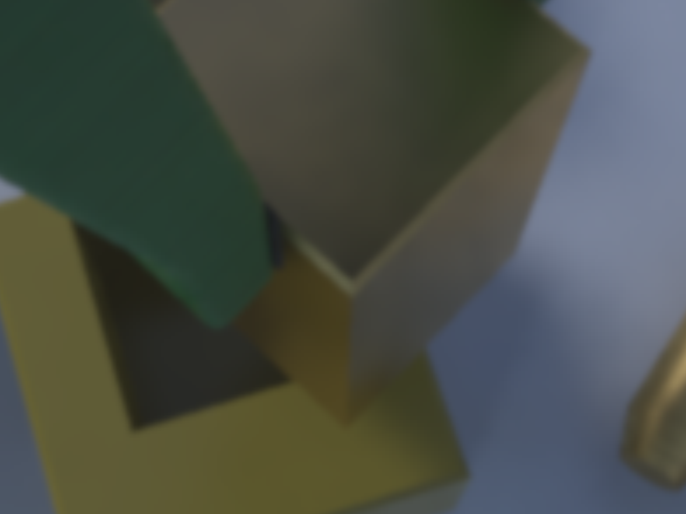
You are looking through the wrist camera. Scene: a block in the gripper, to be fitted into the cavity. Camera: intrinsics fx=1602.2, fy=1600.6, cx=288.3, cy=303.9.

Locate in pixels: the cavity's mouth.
[211, 287]
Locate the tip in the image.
[340, 260]
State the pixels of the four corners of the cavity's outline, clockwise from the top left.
[68, 215], [288, 148], [359, 361], [131, 432]
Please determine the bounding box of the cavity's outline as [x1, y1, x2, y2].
[68, 148, 359, 432]
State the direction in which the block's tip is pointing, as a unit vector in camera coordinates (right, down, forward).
[0.03, 0.26, 0.97]
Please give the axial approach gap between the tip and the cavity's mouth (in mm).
14.5
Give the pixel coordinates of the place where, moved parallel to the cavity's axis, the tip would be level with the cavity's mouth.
[340, 290]
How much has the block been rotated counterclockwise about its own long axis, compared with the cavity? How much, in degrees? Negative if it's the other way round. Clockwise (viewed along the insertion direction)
29
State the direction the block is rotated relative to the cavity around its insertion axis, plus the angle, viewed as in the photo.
counterclockwise, 29°
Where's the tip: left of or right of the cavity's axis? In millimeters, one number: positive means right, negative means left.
17.2
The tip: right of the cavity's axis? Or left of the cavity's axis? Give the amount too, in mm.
17.2 mm right
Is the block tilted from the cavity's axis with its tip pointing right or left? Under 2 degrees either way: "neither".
neither
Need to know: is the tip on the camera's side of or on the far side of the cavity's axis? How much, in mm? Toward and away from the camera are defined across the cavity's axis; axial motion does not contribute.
2.8 mm to the camera's side
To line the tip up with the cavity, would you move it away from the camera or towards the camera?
away
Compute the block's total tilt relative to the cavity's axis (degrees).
0
